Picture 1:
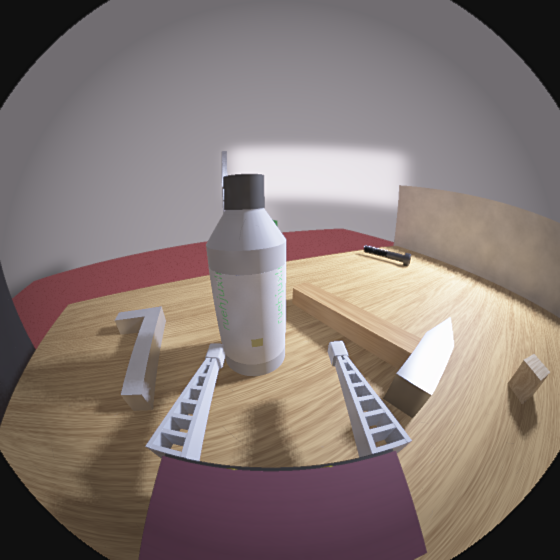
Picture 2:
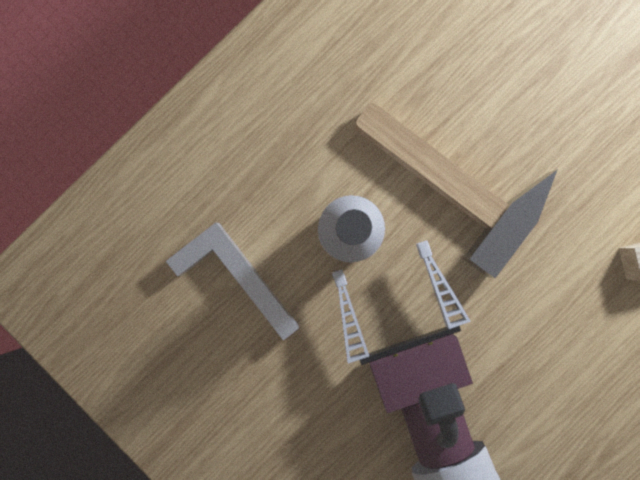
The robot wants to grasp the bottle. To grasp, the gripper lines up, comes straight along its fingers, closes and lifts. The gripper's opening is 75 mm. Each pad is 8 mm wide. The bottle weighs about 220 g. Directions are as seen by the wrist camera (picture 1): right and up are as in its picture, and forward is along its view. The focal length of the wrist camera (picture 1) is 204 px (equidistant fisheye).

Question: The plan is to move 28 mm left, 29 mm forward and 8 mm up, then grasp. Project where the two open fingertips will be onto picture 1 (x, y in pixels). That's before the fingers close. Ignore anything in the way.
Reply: [203, 328] and [288, 329]

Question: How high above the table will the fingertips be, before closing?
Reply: 32 mm

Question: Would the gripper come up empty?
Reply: No.

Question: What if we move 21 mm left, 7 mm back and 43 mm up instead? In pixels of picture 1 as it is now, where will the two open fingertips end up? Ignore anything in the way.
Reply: [190, 289] and [300, 288]

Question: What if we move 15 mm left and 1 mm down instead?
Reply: [206, 348] and [308, 349]

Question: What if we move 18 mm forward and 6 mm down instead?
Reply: [231, 349] and [322, 347]

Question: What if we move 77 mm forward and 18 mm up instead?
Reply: [242, 309] and [312, 308]

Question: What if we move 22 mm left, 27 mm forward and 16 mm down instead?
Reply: [210, 354] and [294, 355]

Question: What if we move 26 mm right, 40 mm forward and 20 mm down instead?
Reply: [265, 356] and [344, 352]

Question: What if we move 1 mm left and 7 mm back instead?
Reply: [221, 351] and [328, 350]
